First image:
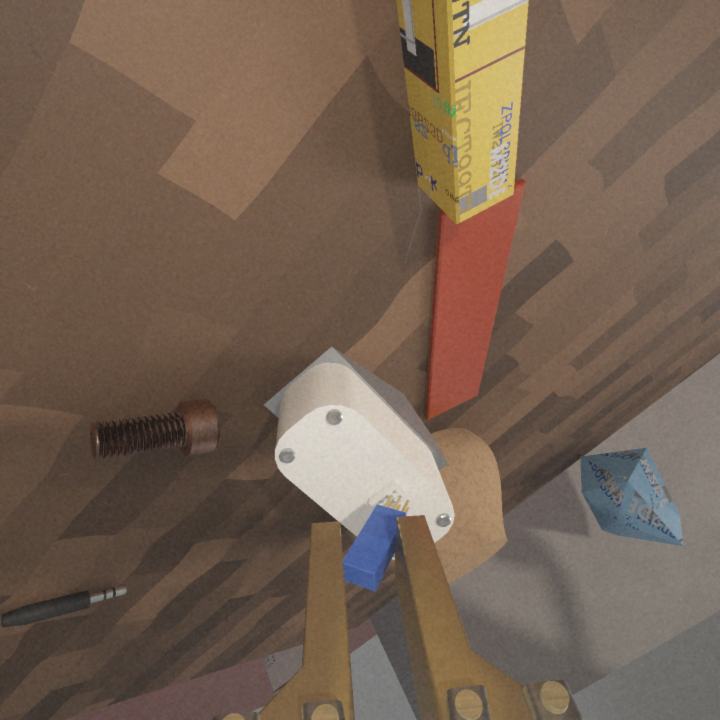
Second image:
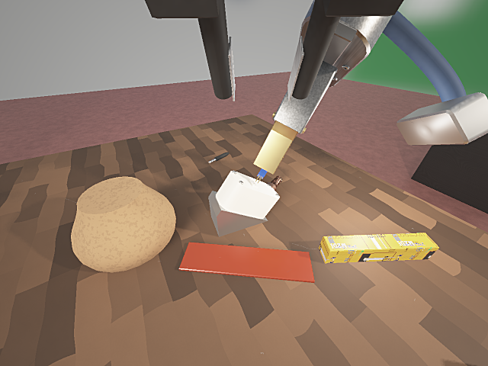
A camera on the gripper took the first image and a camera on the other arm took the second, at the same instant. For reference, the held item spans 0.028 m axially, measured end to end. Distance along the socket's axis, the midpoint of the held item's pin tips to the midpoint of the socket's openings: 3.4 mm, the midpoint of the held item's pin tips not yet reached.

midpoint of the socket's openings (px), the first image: [390, 500]
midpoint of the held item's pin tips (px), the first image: [399, 502]
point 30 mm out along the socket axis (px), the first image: [408, 581]
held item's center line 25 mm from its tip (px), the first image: [364, 566]
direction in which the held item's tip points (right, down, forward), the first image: [0.41, -0.40, 0.82]
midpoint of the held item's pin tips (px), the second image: [256, 181]
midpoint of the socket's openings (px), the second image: [253, 183]
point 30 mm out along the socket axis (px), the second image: [271, 157]
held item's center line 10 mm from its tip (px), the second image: [262, 173]
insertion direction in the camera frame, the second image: [-0.53, 0.79, 0.31]
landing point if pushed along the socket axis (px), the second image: [254, 184]
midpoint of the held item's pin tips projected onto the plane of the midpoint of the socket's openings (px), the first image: [397, 494]

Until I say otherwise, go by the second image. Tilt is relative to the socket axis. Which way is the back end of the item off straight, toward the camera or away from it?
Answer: Away from the camera, by 29.5°.

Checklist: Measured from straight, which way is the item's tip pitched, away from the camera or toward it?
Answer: The tip is pitched 29.5° toward the camera.

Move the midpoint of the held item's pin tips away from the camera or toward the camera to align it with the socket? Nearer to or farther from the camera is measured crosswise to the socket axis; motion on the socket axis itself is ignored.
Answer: away

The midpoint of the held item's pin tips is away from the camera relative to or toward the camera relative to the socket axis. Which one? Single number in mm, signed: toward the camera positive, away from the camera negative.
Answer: 2

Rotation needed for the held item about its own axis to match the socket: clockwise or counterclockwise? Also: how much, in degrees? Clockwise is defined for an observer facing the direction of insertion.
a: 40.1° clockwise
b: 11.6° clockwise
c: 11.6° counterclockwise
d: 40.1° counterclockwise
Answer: d

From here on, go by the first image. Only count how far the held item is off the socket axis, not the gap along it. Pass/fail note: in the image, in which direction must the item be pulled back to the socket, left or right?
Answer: Left

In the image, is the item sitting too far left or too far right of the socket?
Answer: Right

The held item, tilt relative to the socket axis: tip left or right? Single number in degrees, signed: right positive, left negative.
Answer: 29.4

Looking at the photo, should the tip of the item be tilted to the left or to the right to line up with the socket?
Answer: To the left.
